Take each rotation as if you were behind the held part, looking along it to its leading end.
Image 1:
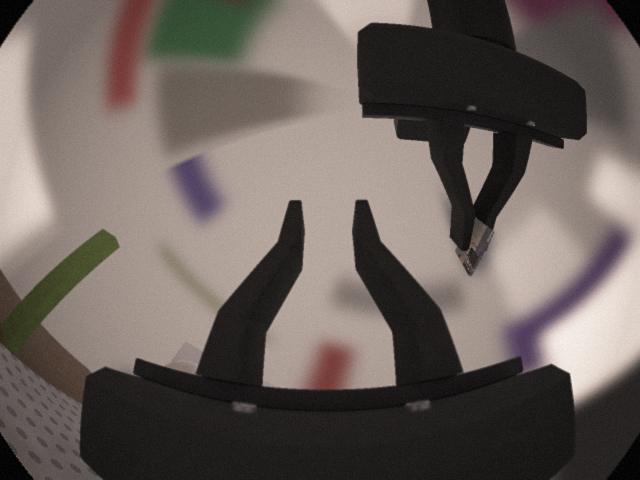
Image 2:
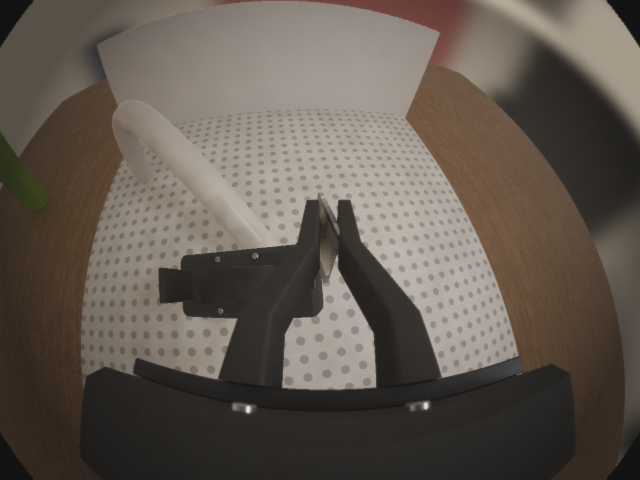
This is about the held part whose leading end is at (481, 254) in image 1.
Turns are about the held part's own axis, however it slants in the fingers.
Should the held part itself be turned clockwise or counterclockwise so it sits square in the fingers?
clockwise
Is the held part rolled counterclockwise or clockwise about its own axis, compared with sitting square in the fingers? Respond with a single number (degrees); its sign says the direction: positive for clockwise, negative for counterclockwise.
-18
